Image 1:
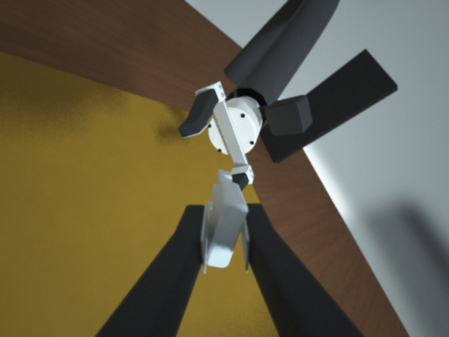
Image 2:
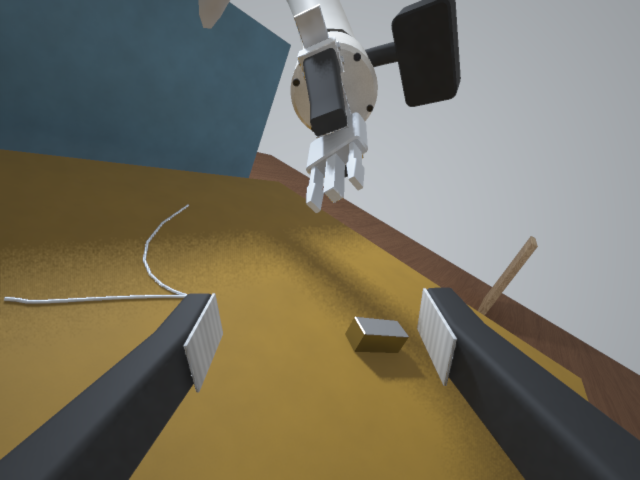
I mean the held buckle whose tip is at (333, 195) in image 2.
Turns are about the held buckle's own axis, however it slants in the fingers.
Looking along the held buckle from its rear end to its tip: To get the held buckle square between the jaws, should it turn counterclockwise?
Yes
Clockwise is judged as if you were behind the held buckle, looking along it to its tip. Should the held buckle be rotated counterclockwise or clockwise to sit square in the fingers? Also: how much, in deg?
Counterclockwise, 18°
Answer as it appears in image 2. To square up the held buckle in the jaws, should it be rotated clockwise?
Yes
